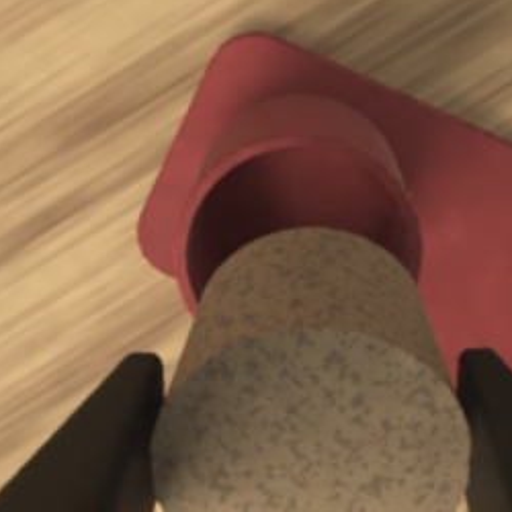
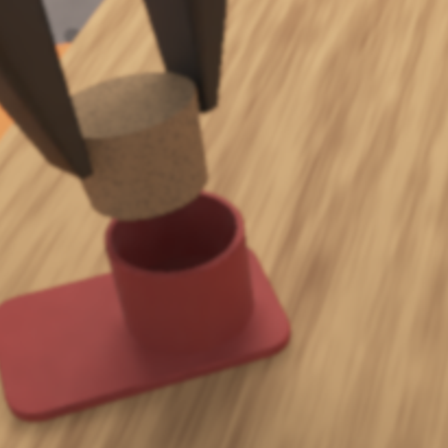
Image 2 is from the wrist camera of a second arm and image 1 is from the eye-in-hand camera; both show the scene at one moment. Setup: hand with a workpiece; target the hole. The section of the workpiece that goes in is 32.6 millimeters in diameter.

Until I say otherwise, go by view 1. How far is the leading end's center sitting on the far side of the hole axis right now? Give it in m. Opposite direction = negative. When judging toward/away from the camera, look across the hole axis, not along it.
0.005
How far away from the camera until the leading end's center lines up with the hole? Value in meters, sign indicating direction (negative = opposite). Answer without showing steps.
-0.005
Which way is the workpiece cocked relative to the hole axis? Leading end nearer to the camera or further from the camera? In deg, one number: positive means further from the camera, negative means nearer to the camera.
-9.8
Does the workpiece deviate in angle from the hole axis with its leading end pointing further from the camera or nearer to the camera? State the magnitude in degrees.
nearer, 9.8 degrees
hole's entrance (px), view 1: (298, 256)
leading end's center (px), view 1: (311, 328)
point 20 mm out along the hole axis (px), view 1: (298, 323)
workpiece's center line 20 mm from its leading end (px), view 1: (311, 447)
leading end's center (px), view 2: (149, 187)
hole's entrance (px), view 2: (174, 230)
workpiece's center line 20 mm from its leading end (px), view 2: (126, 112)
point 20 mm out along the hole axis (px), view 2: (161, 165)
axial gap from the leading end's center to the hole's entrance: 0.012 m
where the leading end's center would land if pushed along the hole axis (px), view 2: (157, 225)
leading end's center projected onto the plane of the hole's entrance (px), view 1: (310, 287)
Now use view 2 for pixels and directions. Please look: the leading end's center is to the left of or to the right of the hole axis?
left
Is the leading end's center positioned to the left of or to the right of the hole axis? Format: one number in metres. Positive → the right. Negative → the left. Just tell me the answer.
-0.004
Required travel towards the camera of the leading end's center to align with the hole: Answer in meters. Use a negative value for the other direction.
0.003
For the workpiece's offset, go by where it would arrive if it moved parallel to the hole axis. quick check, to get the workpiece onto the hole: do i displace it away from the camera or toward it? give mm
toward the camera, 3 mm
